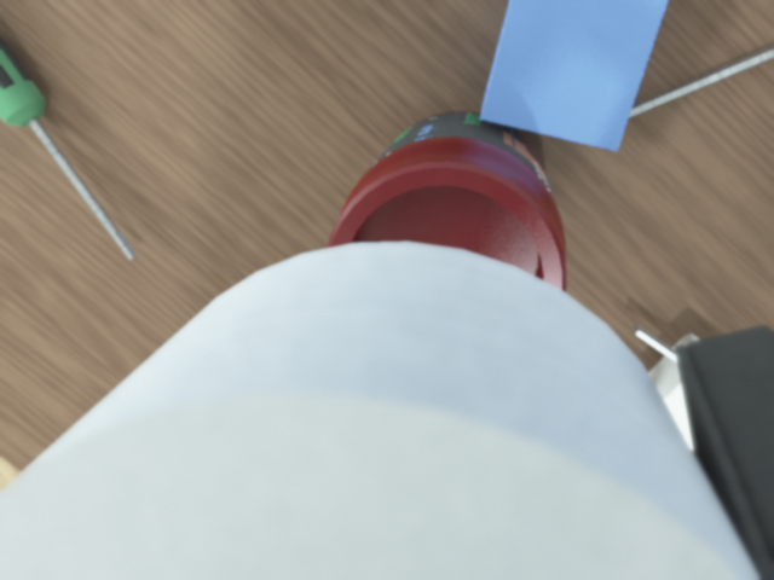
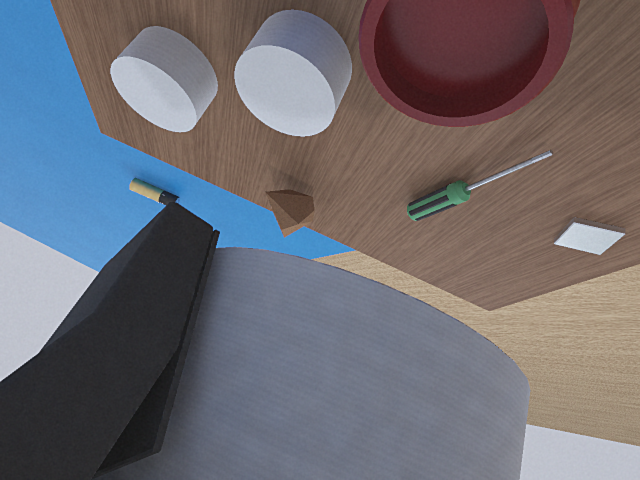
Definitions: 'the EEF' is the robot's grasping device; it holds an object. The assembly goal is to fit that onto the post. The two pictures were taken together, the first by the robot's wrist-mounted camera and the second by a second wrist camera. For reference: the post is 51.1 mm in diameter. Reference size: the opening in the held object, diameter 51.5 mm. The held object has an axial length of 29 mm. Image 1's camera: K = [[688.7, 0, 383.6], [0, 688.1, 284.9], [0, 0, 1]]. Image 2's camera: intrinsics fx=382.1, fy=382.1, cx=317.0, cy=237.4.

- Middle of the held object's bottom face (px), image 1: (398, 506)
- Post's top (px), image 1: (441, 284)
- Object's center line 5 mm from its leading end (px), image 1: (392, 538)
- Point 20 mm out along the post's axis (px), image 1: (434, 321)
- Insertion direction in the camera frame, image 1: [0.15, -0.34, 0.93]
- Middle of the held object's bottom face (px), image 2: (342, 338)
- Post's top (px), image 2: (453, 52)
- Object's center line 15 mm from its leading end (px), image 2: (309, 431)
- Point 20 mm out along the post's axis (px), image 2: (438, 104)
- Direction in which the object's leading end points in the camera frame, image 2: [0.37, -0.82, 0.44]
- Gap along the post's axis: 78.6 mm
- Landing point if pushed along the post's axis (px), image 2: (434, 52)
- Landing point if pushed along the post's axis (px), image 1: (447, 262)

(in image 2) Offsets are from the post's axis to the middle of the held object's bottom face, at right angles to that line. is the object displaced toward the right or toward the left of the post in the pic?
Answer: toward the left

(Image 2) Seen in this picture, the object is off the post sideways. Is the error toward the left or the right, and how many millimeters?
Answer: Toward the left, 4.8 mm

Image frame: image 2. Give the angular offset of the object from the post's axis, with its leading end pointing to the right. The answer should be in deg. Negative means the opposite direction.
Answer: 2.1

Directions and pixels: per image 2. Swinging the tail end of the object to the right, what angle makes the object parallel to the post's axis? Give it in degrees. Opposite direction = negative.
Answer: 2.1

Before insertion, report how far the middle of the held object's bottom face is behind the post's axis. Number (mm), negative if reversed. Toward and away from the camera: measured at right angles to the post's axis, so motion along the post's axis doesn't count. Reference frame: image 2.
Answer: 1.1

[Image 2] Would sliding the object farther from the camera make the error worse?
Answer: Yes
